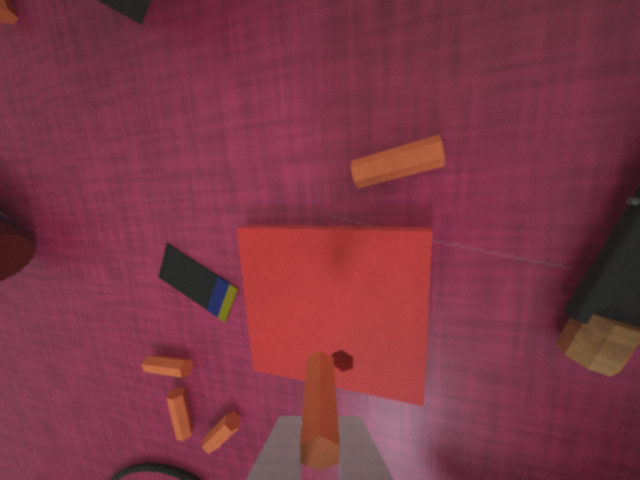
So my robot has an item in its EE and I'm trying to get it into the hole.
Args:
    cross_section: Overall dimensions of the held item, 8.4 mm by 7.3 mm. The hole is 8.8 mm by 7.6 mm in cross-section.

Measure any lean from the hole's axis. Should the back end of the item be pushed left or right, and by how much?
Left, 17°

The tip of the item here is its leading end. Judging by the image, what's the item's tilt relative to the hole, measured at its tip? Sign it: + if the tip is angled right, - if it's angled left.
-17°

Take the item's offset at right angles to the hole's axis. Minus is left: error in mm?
-5.9 mm

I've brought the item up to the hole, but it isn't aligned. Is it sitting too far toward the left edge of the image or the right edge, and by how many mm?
The left edge, 5.9 mm

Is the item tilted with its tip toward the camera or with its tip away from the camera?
It's tilted 6° with its tip away from the camera.

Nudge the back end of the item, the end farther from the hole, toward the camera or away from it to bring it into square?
Away from it

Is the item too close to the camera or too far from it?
Too close
